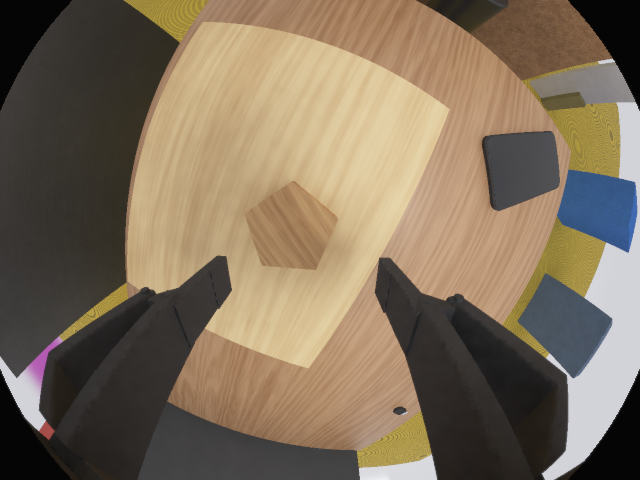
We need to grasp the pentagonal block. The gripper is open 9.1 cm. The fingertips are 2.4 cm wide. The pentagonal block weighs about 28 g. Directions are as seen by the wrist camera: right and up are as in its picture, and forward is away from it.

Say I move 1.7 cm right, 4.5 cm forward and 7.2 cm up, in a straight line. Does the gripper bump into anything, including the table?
Yes.
